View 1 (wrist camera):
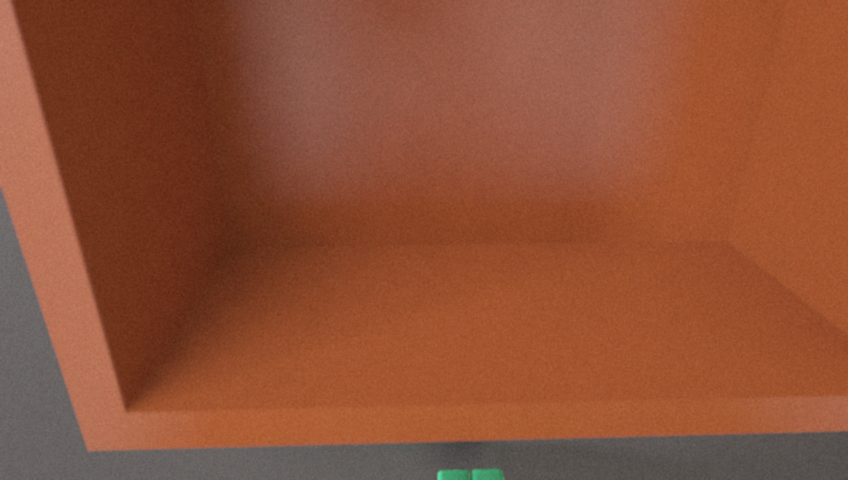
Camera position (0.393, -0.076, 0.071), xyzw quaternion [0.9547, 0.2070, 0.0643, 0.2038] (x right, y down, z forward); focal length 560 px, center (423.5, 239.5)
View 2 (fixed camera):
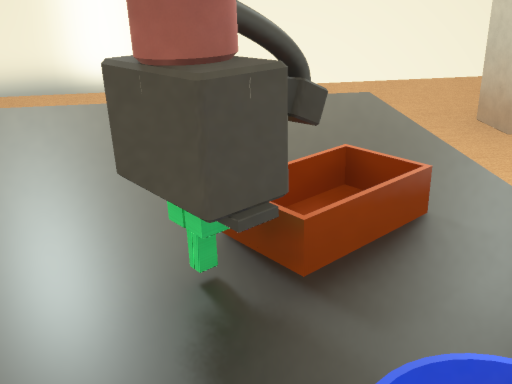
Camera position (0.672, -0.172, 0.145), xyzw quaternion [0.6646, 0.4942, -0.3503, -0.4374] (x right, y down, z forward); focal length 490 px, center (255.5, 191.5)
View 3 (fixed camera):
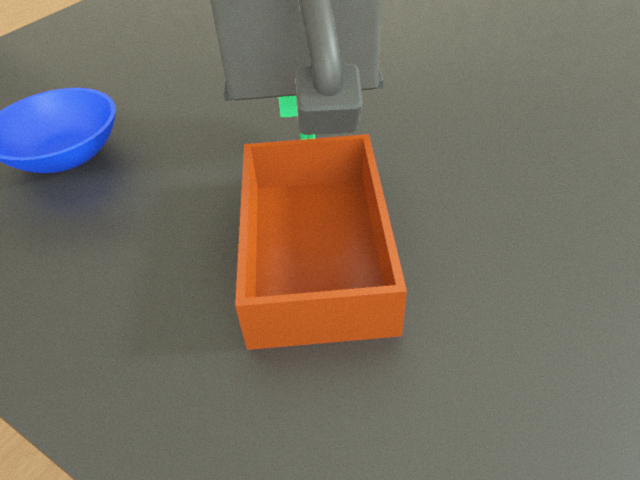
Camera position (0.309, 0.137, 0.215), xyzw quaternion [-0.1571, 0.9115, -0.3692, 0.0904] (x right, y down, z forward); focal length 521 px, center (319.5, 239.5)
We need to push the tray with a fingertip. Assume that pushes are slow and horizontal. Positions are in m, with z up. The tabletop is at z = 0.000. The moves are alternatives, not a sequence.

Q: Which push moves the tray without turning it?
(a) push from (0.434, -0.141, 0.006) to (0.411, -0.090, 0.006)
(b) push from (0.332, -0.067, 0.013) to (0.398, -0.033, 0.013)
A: (a)

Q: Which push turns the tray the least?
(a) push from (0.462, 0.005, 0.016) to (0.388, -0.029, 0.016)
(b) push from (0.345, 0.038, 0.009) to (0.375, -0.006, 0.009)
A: (b)

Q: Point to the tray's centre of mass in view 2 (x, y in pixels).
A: (328, 205)

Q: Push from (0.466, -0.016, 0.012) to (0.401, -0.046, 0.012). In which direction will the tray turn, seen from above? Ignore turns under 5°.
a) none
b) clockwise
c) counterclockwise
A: a

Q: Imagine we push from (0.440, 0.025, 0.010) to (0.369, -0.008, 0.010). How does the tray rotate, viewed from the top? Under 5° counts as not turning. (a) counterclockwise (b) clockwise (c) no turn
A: a

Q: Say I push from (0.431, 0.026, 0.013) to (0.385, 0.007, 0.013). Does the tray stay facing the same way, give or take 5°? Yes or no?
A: No

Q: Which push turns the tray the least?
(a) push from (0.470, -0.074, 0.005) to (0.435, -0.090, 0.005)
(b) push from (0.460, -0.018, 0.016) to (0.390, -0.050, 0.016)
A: (b)
